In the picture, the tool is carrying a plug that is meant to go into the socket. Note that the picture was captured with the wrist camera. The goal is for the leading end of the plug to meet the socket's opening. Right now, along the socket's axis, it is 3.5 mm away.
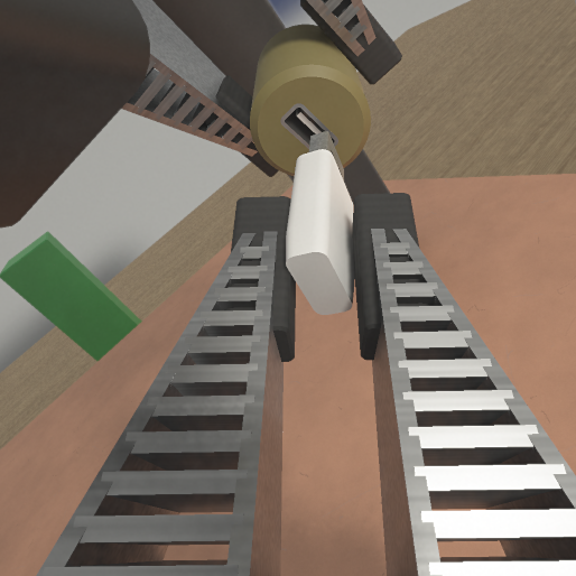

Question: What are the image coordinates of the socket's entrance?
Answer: [310, 131]
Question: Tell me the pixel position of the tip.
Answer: [327, 153]
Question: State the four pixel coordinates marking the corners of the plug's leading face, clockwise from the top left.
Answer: [310, 135], [328, 129], [344, 170], [327, 175]
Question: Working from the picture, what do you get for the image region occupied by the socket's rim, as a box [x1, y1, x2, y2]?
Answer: [283, 106, 335, 154]
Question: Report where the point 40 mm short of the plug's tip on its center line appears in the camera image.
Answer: [320, 281]
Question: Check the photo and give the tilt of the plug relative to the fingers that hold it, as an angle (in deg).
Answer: 11°
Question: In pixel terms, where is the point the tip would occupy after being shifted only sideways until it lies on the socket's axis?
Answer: [310, 138]
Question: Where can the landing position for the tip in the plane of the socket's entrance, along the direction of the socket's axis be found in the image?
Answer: [326, 146]
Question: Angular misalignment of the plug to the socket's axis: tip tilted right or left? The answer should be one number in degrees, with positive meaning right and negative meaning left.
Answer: +6
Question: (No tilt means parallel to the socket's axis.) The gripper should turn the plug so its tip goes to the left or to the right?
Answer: So the tip goes to the left.
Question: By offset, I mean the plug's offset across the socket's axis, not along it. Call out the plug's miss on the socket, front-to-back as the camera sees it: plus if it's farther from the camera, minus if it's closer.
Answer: +4.6 mm
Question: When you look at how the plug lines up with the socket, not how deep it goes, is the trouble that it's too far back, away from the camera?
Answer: Yes
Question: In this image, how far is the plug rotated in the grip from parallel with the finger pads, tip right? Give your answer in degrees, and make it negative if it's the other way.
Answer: +3
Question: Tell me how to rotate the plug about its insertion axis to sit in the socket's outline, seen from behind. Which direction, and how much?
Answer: Counterclockwise, 23 degrees
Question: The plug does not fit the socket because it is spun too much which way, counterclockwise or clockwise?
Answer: clockwise
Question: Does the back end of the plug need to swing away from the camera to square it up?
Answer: No
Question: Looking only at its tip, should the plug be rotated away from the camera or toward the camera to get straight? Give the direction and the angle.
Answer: Away from the camera, 4°
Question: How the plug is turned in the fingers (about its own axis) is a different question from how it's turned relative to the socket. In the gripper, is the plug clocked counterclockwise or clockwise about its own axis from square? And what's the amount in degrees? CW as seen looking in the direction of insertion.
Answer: Counterclockwise, 19°
